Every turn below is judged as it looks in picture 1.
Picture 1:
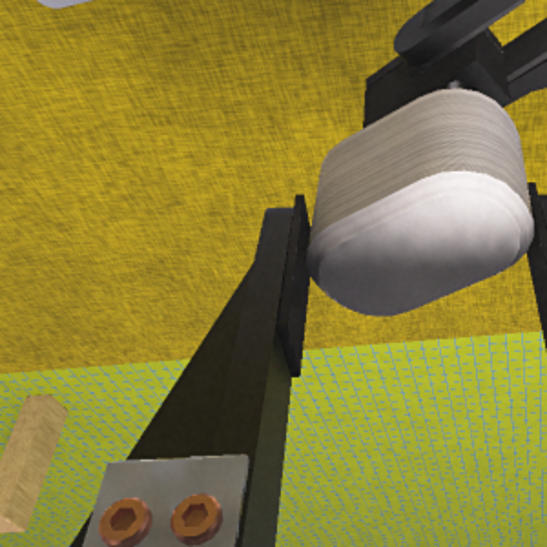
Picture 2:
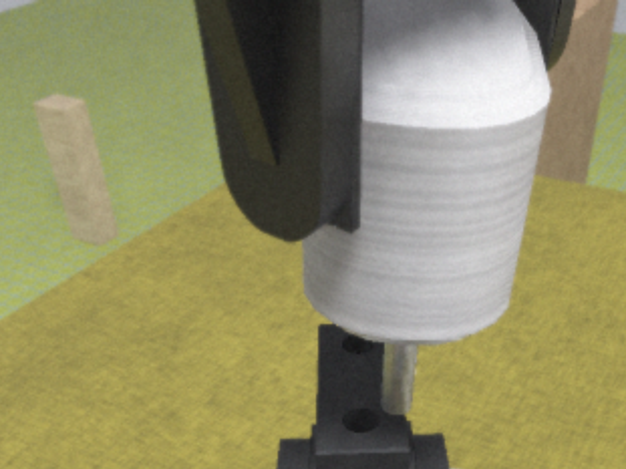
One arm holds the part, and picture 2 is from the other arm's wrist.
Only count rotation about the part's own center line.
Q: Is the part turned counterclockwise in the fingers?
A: yes
